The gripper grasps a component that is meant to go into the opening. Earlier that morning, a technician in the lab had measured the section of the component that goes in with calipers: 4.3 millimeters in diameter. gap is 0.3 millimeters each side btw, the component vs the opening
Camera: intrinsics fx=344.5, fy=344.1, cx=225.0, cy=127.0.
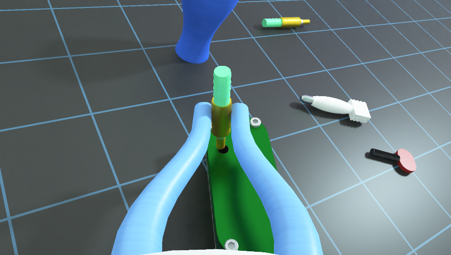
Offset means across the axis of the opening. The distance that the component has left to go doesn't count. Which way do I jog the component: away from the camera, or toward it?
toward
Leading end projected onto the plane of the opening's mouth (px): x=220, y=147
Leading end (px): x=220, y=146
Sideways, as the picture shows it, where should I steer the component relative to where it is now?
Further right
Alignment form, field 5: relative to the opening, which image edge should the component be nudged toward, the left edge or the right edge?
Right edge
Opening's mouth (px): x=223, y=149
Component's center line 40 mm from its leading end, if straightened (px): x=221, y=89
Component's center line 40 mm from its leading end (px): x=222, y=86
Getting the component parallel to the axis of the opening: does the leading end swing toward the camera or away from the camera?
Away
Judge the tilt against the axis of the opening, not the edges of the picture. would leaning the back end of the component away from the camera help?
no
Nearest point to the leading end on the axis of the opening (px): x=223, y=147
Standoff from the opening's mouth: 1.1 mm
